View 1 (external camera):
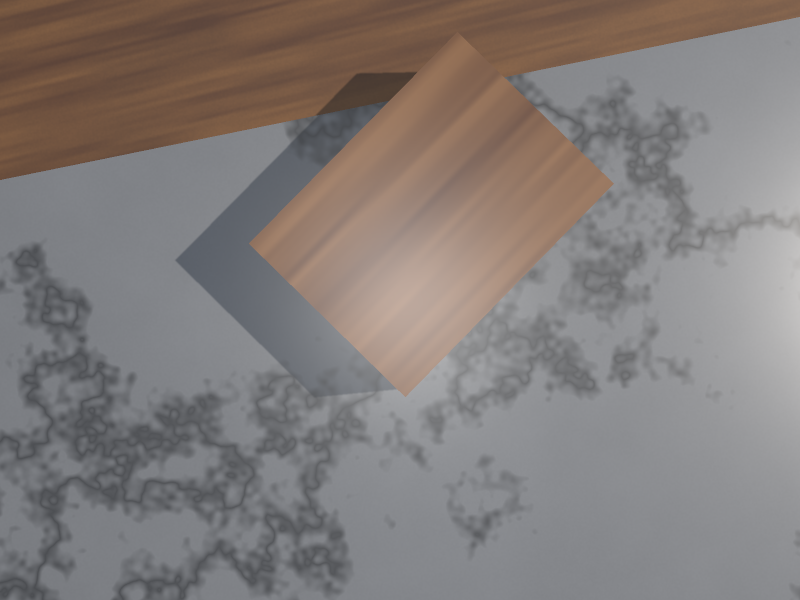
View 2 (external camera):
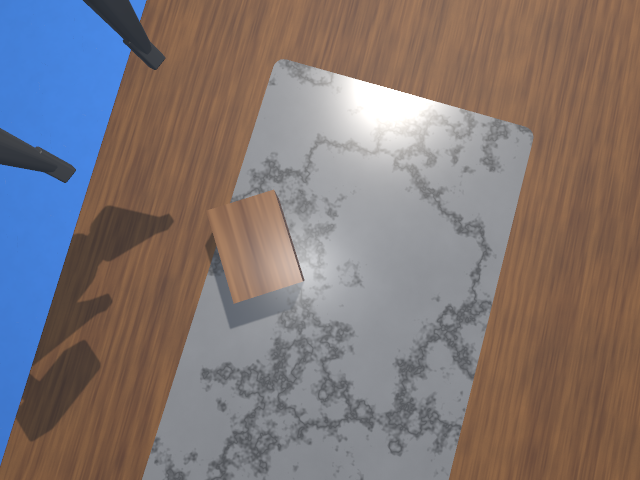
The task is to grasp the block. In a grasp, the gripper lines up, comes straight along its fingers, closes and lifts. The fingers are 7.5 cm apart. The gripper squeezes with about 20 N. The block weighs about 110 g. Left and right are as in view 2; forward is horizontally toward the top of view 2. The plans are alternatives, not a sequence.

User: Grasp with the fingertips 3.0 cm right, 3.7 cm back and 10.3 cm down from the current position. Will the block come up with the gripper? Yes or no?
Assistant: No

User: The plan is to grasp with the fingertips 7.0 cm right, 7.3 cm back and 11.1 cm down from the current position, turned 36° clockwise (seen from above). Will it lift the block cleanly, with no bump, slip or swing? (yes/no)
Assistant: yes

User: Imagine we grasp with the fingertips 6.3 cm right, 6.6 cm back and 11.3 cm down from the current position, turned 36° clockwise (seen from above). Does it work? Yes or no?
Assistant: Yes

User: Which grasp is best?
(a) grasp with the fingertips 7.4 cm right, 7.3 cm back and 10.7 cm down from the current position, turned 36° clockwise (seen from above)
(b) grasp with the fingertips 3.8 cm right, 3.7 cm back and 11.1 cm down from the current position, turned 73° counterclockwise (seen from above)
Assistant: (a)

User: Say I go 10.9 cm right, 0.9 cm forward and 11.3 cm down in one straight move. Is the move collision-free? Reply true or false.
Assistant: false

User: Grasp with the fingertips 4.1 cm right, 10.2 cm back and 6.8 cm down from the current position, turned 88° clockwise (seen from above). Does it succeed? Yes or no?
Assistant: No

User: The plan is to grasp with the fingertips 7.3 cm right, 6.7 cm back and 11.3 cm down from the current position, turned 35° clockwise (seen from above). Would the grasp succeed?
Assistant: Yes.

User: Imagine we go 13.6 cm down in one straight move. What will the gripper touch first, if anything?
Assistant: The table

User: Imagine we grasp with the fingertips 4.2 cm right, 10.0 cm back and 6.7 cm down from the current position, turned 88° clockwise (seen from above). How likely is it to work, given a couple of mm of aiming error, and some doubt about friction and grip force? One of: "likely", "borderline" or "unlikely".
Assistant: unlikely

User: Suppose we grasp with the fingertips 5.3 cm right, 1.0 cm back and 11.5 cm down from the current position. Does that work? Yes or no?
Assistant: No

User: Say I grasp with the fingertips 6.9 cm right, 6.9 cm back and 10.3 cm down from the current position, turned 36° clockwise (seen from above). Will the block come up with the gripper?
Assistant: Yes.
